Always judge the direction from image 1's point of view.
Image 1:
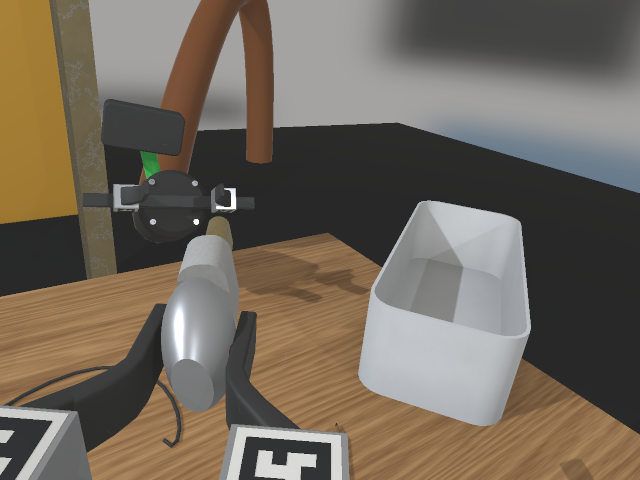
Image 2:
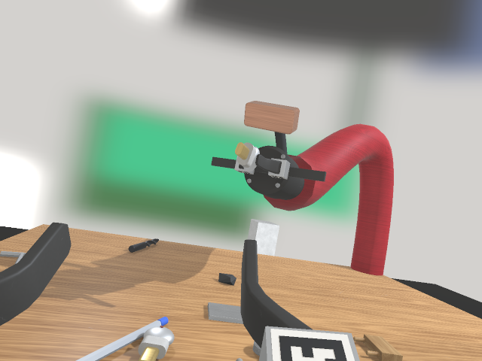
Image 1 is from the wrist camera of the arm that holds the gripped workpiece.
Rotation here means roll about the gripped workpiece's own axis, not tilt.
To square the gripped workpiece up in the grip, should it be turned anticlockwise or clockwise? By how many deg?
clockwise, 10.2°
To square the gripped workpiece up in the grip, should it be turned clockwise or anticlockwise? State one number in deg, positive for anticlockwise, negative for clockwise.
-10.2
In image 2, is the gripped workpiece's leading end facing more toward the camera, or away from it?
toward
